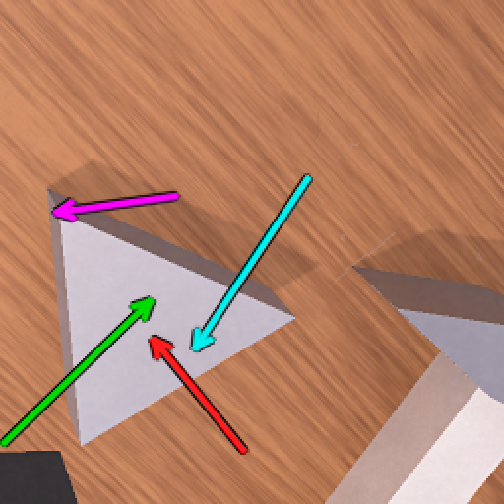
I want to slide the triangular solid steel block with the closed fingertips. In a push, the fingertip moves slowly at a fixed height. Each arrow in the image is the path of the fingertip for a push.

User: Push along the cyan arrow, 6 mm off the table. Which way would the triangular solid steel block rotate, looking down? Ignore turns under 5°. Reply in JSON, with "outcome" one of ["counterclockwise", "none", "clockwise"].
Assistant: {"outcome": "clockwise"}

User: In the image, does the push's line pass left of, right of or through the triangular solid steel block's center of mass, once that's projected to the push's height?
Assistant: Right of it

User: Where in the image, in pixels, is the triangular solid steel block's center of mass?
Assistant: (136, 312)

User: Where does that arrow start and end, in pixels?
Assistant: From (307, 178) to (195, 347)
